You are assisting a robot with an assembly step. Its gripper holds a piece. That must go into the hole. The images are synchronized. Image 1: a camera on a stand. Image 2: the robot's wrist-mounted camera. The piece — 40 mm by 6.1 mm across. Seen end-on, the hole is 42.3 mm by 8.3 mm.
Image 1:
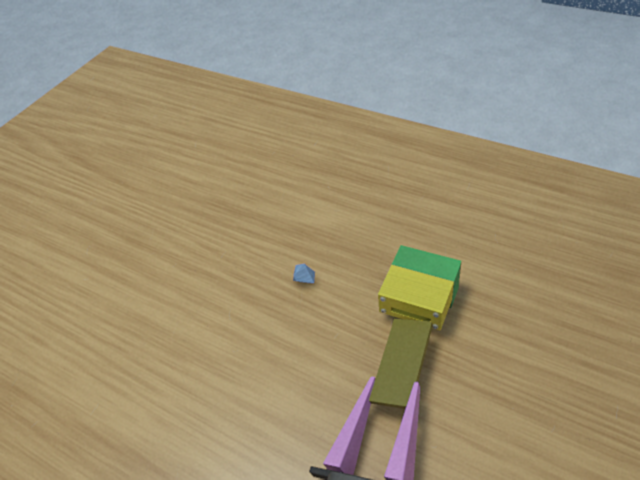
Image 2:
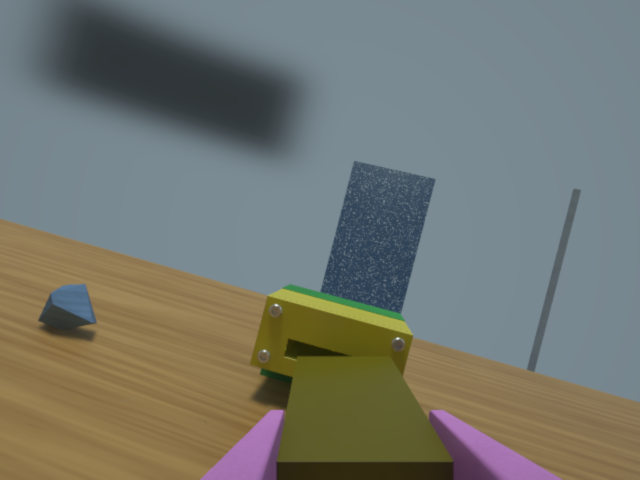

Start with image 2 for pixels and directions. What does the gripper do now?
Swing the piece's tail end 5° to the left, pivoting on its tip. Twist it 14° clockwise, as seen from its tail end. Move the piece 5.7 mm to the left. Then push it straight in.
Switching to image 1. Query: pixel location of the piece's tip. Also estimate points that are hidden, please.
(413, 321)
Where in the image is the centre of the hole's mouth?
(410, 315)
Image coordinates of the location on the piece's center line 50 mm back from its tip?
(401, 363)
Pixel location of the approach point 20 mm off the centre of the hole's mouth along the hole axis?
(404, 330)
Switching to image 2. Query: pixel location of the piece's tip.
(343, 363)
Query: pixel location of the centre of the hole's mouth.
(331, 360)
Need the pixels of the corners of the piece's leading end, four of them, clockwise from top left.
(297, 356), (390, 356), (390, 370), (297, 370)
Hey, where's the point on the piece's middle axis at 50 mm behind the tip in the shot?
(351, 404)
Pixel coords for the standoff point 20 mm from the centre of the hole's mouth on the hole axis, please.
(328, 371)
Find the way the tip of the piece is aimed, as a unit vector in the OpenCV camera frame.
[0.00, 0.00, 1.00]
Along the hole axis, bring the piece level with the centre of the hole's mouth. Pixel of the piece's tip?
(344, 359)
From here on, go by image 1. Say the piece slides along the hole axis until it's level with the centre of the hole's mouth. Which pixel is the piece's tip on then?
(415, 315)
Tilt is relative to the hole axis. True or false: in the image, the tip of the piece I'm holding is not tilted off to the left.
False
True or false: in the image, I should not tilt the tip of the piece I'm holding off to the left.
True
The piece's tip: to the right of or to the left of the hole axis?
Right
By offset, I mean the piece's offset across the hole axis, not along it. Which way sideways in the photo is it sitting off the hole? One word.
right
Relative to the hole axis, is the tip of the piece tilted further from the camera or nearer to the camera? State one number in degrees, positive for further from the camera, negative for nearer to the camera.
1
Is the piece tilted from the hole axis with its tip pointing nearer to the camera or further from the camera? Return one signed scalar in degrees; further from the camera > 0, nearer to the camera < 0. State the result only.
1
